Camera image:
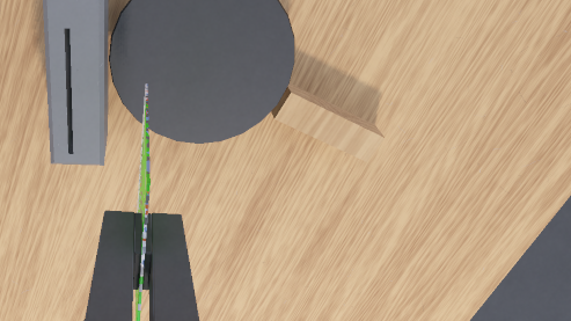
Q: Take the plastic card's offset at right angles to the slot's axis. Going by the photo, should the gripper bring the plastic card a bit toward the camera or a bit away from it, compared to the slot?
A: A bit toward the camera, 10.4 mm.

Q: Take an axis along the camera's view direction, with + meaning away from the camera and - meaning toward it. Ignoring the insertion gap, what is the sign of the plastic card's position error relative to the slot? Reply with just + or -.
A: +

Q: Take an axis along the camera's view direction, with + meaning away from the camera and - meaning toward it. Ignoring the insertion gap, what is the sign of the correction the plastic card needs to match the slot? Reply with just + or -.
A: -

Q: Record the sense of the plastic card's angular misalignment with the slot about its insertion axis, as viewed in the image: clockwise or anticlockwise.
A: clockwise

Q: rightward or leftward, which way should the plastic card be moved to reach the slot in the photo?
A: leftward

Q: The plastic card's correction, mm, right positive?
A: -31.9 mm

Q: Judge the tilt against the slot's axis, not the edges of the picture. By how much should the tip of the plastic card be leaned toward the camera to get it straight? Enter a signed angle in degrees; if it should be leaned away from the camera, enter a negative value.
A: 4°

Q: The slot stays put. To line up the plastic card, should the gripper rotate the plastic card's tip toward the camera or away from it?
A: Rotate the tip 4° toward the camera.

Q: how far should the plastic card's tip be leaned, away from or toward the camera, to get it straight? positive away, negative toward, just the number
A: -4°
